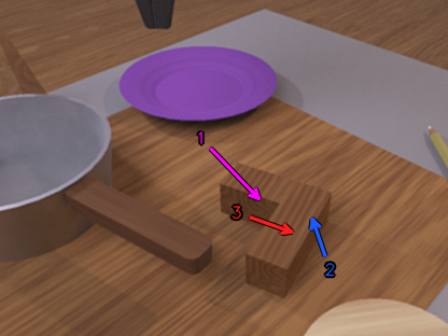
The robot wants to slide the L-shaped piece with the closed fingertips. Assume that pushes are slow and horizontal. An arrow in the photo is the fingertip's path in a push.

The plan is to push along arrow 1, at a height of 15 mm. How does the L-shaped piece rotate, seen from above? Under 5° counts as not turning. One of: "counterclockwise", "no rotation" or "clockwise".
no rotation
